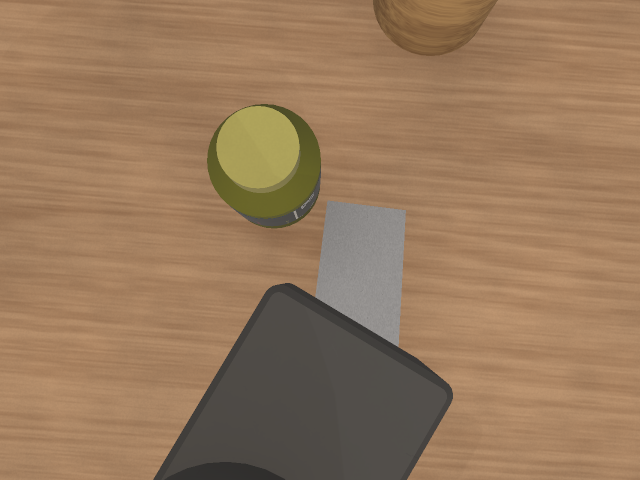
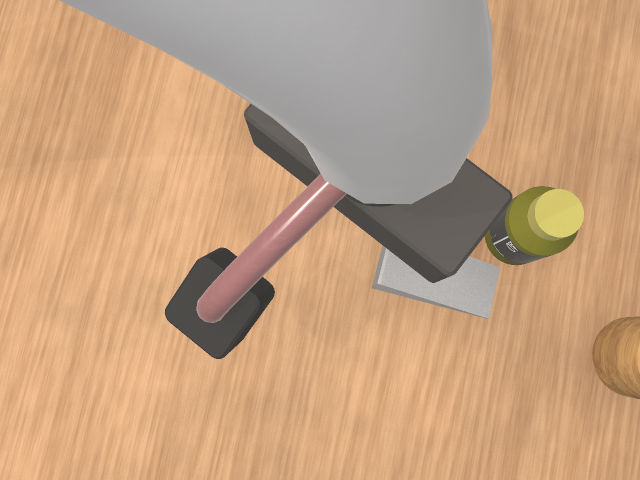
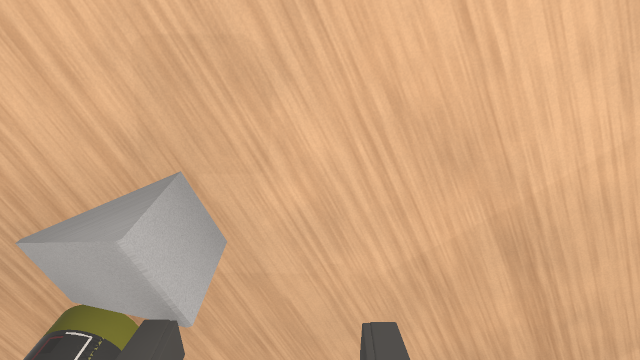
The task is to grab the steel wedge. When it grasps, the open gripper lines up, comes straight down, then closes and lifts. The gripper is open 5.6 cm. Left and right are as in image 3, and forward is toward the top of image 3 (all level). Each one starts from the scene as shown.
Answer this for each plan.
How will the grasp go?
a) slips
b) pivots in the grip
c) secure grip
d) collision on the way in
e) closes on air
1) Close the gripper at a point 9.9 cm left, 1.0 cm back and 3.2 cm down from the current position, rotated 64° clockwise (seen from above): d
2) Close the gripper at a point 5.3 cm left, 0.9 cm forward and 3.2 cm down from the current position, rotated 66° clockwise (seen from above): c
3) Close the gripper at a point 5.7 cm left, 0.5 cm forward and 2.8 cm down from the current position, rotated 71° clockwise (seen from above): c
